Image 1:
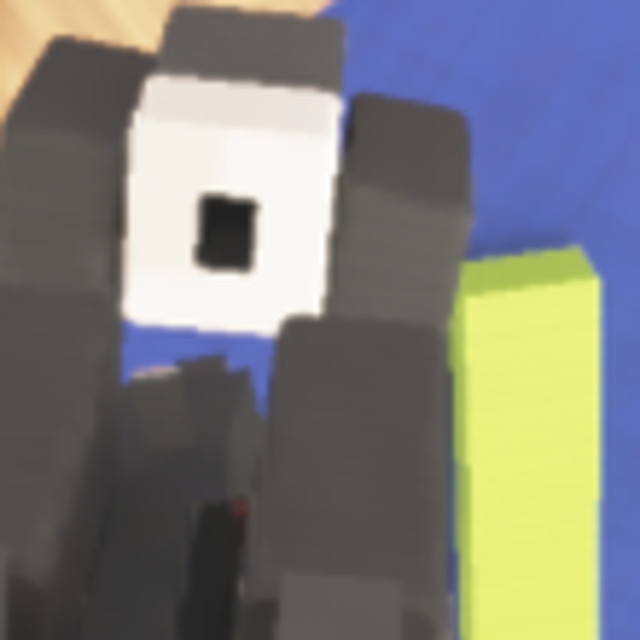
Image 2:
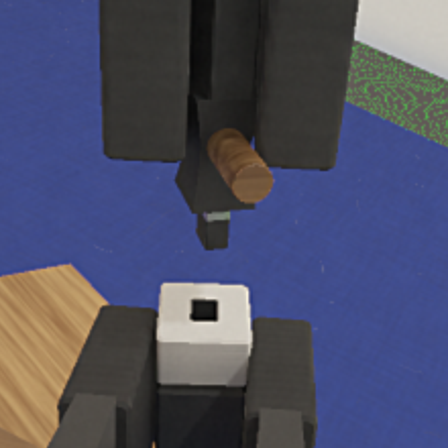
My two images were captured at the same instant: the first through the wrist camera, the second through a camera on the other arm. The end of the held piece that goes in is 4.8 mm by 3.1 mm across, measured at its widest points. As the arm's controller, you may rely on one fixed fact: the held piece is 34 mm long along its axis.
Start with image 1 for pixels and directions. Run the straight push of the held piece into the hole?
No. Turn the held piece 15° clockwise, as seen from its back end. Move the held piece 0.7 mm left and 3.8 mm closer to the camera. Then slide it straight in.
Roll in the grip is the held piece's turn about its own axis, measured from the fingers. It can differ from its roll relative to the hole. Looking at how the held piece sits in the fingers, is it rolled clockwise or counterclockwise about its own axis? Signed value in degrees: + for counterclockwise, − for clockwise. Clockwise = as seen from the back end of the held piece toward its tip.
+15
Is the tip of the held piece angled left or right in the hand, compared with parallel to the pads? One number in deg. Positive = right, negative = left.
0
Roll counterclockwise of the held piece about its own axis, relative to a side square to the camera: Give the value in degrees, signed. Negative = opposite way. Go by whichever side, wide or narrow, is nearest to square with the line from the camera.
+21
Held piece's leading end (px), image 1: (208, 388)
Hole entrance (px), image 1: (226, 233)
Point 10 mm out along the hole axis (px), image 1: (212, 305)
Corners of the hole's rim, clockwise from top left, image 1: (201, 194), (256, 199), (251, 272), (196, 267)
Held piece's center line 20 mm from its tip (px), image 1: (173, 577)
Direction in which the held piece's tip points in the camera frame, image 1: [0.02, -0.46, 0.89]
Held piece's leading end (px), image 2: (211, 241)
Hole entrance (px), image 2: (204, 310)
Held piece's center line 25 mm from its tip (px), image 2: (222, 48)
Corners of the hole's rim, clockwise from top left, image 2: (192, 299), (217, 300), (217, 321), (191, 320)
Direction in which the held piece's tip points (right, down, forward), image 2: [-0.08, 0.83, 0.55]
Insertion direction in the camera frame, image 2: [-0.08, 0.83, 0.55]
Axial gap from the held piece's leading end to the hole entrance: 13.6 mm
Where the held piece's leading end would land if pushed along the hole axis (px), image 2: (206, 325)
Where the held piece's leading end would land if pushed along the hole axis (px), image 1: (227, 285)
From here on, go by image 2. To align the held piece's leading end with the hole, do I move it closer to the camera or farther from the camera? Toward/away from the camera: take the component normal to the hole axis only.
Farther
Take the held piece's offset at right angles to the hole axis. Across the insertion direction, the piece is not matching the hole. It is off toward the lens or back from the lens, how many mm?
Toward the lens, 3.8 mm.
